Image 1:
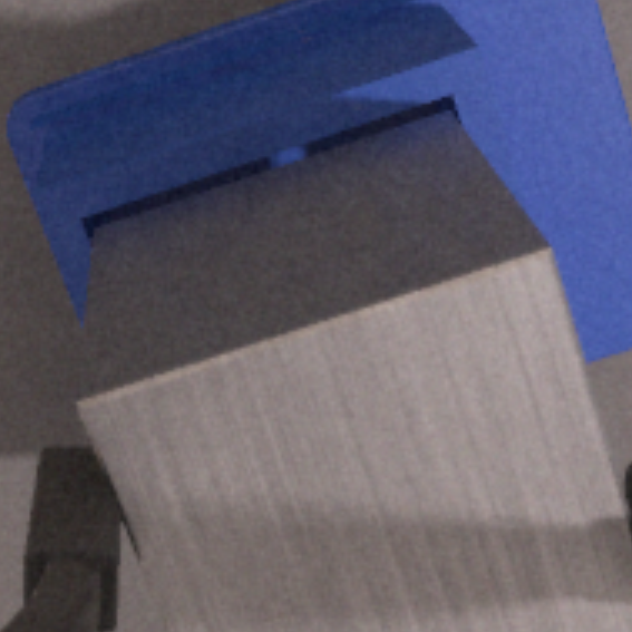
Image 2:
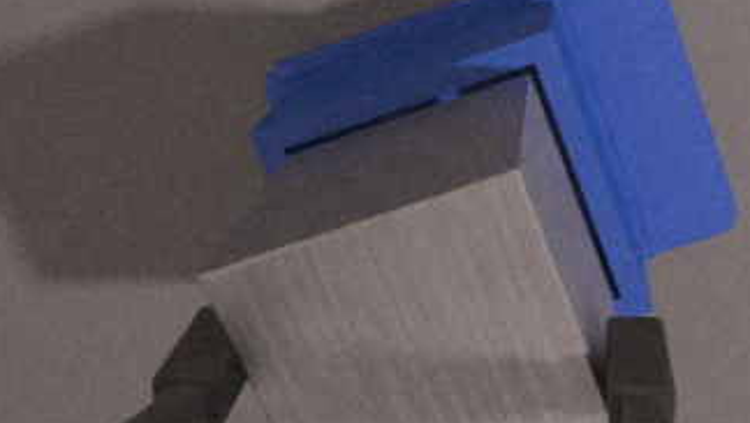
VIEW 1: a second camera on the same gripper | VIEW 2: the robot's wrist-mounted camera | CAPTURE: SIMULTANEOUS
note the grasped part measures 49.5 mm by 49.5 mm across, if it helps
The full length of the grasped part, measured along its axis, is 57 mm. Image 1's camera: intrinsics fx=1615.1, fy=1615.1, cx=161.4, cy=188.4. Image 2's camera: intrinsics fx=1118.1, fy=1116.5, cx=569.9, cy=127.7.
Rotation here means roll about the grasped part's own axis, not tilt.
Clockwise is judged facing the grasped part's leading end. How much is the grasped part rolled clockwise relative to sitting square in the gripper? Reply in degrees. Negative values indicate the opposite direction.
21
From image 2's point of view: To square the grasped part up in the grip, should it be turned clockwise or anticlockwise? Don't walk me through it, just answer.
clockwise
